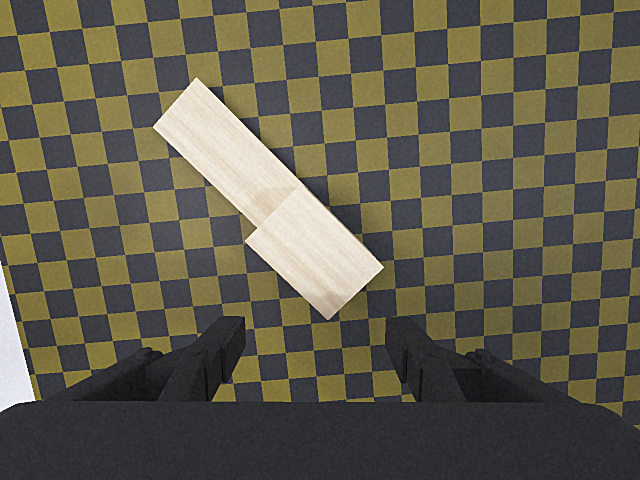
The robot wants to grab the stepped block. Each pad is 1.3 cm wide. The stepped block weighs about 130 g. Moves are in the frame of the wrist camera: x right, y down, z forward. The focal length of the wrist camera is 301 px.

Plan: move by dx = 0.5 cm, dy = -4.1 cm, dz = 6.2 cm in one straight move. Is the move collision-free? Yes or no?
No

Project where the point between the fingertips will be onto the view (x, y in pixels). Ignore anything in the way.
(325, 236)

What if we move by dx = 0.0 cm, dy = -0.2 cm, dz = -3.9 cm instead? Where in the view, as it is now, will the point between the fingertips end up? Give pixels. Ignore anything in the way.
(313, 365)

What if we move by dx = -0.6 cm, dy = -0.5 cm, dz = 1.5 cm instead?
(303, 311)
